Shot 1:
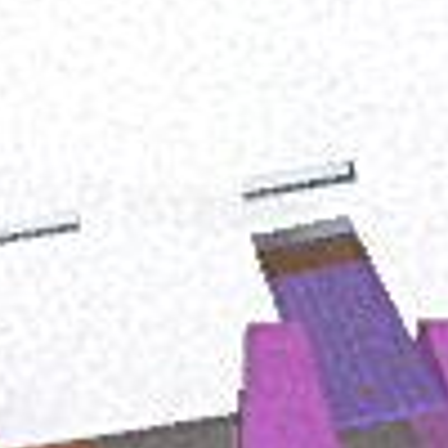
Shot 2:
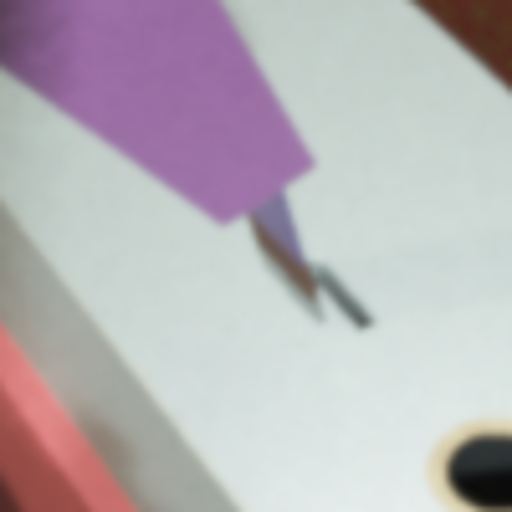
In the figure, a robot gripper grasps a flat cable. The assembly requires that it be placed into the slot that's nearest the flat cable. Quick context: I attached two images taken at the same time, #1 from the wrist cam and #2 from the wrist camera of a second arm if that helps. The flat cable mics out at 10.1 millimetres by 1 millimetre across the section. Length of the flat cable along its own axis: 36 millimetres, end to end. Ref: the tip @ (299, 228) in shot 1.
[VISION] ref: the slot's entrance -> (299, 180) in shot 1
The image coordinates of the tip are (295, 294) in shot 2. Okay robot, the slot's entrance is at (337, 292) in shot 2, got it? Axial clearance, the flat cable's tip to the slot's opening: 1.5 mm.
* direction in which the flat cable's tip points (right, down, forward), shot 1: [0.01, -0.26, 0.96]
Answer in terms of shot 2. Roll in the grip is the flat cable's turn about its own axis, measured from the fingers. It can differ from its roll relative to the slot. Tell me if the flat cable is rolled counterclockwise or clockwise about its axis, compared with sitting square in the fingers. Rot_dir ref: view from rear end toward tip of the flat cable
counterclockwise
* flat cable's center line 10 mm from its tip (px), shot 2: (275, 233)
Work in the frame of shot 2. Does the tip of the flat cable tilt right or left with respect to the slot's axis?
right
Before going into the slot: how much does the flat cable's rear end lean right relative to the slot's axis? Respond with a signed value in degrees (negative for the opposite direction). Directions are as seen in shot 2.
-9
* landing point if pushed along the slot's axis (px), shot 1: (297, 225)
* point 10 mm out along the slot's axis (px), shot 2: (335, 222)
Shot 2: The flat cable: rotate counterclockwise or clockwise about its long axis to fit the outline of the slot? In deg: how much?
2 degrees clockwise
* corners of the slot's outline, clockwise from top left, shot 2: (300, 264), (317, 256), (375, 321), (359, 329)
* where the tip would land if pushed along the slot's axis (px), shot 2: (295, 303)
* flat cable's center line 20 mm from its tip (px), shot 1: (340, 320)
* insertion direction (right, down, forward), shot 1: [0.06, -0.08, 1.00]
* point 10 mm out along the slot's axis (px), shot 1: (313, 201)
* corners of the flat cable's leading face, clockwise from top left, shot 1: (248, 234), (348, 213), (350, 222), (250, 243)
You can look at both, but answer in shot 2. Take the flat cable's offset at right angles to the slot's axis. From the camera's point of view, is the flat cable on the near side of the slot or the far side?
The near side.
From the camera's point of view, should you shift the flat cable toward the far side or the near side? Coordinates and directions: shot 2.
The far side
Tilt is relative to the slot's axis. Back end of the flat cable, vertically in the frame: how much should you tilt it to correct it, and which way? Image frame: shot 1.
11°, up
